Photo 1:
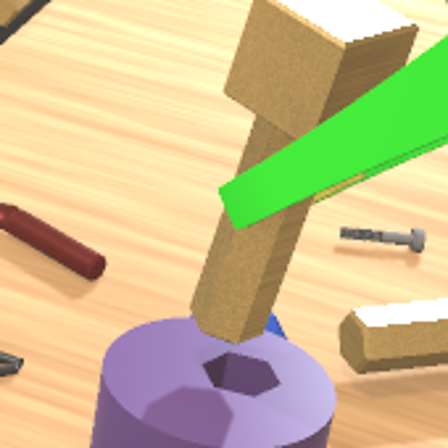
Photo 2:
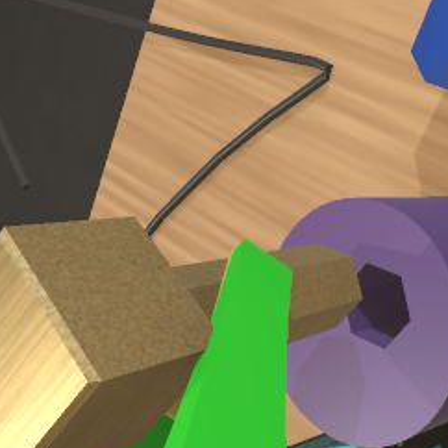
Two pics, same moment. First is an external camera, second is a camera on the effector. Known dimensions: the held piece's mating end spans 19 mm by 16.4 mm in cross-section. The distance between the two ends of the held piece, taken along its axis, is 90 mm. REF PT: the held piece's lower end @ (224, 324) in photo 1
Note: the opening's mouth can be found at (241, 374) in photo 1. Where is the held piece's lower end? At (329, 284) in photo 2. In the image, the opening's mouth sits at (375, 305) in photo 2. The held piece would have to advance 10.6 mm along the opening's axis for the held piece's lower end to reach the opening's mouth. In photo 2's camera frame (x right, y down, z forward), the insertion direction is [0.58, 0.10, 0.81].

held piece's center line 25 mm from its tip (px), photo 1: (254, 242)
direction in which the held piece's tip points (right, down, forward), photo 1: [-0.15, 0.81, 0.56]
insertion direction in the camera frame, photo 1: [-0.03, 0.85, 0.53]
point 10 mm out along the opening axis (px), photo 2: (350, 310)
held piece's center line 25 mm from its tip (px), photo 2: (266, 299)
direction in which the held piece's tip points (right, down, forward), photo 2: [0.47, 0.08, 0.88]
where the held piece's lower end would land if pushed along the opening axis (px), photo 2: (356, 280)
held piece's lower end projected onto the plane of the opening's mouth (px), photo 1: (217, 359)

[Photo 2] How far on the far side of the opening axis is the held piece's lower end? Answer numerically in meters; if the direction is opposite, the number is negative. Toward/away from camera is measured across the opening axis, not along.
+0.0043

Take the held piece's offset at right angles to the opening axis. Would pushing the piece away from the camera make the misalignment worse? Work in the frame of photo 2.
Yes

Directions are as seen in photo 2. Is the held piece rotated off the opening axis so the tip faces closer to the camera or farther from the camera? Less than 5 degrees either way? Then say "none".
farther

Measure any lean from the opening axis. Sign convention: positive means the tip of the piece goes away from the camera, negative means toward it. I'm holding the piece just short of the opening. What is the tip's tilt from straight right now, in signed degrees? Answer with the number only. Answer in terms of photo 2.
7

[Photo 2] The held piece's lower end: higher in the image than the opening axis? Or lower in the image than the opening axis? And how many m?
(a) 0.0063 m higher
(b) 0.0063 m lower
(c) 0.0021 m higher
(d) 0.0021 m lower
a

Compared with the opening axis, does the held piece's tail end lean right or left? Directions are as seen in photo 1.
right

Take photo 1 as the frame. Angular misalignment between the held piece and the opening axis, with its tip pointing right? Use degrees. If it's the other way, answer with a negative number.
-8

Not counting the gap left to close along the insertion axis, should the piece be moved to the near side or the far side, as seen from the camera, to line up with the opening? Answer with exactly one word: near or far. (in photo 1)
near

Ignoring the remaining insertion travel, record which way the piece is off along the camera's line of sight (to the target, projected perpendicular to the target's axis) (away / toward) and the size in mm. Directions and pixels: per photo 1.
Away, 4.4 mm
